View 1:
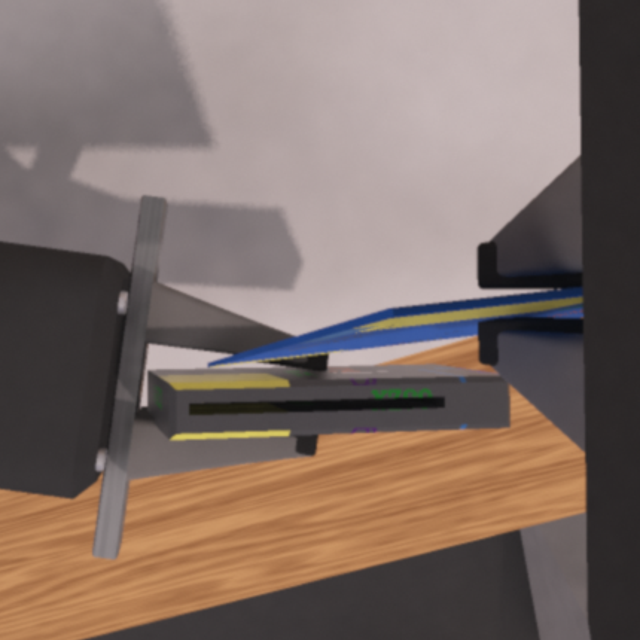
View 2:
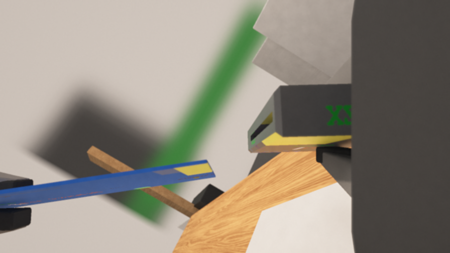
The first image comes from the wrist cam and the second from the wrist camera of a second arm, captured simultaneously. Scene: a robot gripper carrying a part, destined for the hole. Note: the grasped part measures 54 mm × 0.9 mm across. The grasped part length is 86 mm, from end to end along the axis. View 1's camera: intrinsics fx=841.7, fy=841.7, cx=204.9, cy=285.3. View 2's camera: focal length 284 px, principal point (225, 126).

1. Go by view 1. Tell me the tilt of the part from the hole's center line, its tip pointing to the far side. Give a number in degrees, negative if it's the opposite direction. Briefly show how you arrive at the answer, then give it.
Tip at (345, 348)
50 mm back along its center line: (474, 322)
If it were straight, that would be at (479, 367)
The difference has a component of 13.7 px to the near side
At about 7.0 px/mm, that's 13.7 / 7.0 = 2.0 mm
Its back end leans asin(2.0 / 50) = 2° that way, so its tip points to the far side
Answer: 2
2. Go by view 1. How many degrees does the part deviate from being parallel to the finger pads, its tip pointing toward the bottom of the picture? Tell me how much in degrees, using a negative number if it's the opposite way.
7
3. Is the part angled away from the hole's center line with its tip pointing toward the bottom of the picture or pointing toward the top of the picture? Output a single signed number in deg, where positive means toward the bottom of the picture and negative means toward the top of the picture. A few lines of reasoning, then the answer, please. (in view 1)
Tip at (345, 348)
50 mm back along its center line: (474, 322)
If it were straight, that would be at (479, 367)
The difference has a component of 43.1 px toward the top of the picture
At about 7.54 px/mm, that's 43.1 / 7.54 = 5.7 mm
Its back end leans asin(5.7 / 50) = 7° that way, so its tip points toward the bottom of the picture
Answer: 7
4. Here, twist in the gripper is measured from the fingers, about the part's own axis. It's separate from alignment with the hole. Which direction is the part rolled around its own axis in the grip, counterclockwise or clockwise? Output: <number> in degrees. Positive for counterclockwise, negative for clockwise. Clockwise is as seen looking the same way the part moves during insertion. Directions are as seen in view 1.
6
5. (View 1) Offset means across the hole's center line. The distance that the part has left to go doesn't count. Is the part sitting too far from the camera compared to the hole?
No
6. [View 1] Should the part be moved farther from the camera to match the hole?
Yes
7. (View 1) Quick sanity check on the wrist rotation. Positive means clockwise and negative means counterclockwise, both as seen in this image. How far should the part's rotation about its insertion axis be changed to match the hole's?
6°
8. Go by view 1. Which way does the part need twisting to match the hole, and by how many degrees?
Clockwise, 6°
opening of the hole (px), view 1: (321, 405)
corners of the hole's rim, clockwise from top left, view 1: (189, 403), (445, 396), (445, 407), (189, 415)
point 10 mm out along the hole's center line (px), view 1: (337, 411)
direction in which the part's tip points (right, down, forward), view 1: [-0.18, 0.14, 0.97]
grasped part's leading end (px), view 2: (212, 170)
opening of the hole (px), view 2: (258, 130)
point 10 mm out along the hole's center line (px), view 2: (227, 131)
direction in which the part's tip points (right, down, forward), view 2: [0.99, -0.14, 0.03]
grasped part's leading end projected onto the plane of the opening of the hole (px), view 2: (260, 169)
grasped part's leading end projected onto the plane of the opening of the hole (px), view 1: (320, 345)
